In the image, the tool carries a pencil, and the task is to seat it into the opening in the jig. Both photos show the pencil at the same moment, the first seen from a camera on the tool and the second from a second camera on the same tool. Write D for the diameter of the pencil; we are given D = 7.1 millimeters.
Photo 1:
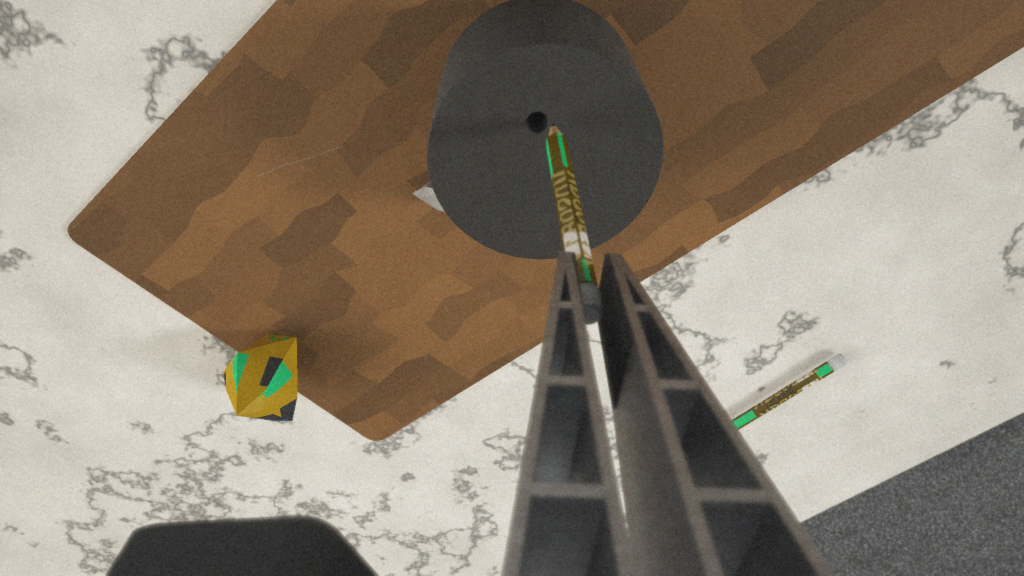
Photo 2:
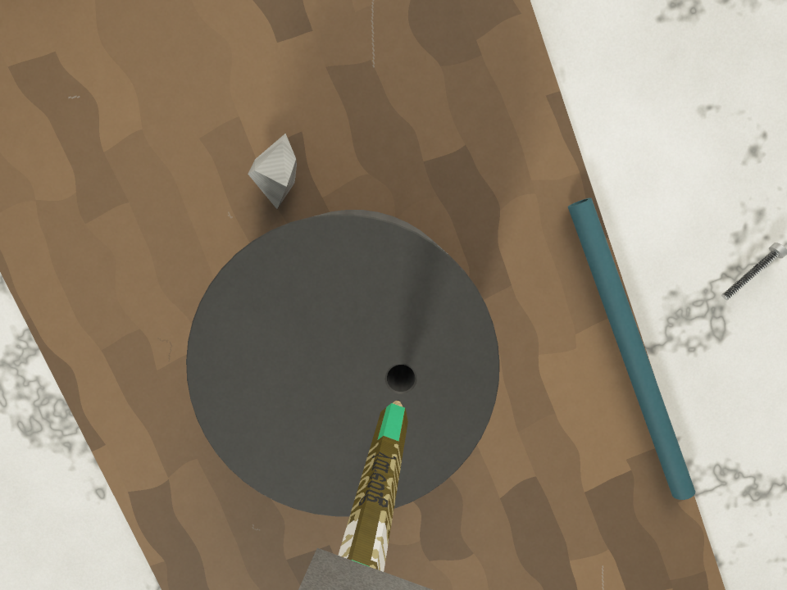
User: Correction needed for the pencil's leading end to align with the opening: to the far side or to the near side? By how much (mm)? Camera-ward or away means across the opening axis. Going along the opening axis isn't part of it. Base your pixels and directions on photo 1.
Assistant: 0 mm
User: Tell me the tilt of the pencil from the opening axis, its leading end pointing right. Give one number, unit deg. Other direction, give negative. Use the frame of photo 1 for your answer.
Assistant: -1
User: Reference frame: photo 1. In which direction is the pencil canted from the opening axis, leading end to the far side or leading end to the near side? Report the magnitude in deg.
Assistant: 6° to the near side
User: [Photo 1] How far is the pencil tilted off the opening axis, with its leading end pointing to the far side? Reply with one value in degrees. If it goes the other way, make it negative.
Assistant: -6
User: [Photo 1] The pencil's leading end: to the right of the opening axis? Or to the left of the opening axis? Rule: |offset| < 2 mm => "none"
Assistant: Right
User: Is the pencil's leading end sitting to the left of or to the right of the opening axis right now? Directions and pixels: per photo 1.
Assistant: Right
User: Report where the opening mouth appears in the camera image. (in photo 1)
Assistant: (537,123)
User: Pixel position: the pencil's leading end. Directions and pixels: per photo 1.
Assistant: (552,124)
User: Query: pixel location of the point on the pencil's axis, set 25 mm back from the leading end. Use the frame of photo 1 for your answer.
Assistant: (560,165)
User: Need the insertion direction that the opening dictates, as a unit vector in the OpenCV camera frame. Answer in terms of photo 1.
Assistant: [-0.01, -0.61, 0.79]
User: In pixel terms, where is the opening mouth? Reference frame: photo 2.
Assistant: (401,378)
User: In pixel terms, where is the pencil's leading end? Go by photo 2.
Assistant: (398,400)
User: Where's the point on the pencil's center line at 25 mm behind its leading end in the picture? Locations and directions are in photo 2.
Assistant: (389,440)
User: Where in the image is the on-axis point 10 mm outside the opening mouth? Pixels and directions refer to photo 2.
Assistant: (402,390)
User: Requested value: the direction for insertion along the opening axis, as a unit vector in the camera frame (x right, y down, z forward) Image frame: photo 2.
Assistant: [-0.01, -0.16, 0.99]
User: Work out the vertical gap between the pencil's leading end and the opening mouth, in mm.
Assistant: 3
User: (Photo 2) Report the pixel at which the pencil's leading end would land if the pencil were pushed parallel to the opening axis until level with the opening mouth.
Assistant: (397,396)
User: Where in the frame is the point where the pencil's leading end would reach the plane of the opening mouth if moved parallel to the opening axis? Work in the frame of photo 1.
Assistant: (552,120)
